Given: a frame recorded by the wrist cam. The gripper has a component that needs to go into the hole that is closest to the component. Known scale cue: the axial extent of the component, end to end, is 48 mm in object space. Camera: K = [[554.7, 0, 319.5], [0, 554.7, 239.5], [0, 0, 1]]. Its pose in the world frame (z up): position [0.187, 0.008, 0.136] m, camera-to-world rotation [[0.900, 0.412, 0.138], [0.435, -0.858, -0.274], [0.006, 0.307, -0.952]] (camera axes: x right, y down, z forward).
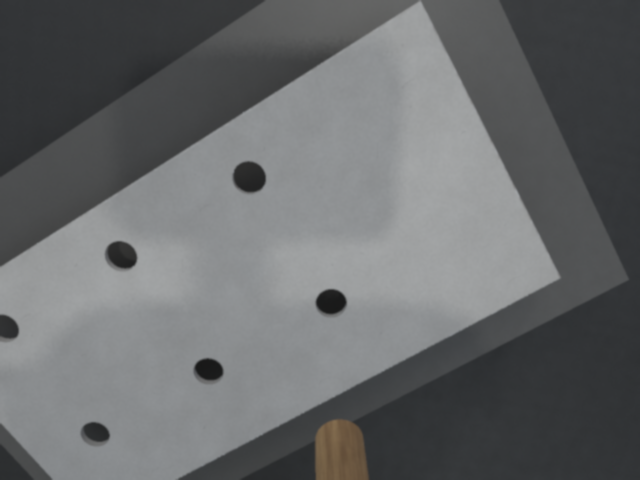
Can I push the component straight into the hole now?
Yes. It's lined up and straight, so slide it straight in.
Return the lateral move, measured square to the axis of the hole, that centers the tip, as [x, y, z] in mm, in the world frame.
[0.1, 0.0, 0.0]
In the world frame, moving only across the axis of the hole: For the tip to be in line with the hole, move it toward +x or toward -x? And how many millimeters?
0 mm
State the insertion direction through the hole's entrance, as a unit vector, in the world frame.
[0.00, 0.00, -1.00]
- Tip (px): (339, 439)
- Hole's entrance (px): (331, 303)
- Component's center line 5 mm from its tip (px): (340, 462)
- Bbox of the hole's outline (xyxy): [315, 289, 346, 317]
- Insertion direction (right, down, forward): [-0.01, -0.31, 0.95]
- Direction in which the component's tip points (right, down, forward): [-0.02, -0.31, 0.95]
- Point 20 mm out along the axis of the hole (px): (333, 343)
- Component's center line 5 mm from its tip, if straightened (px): (340, 461)
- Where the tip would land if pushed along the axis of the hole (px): (331, 303)
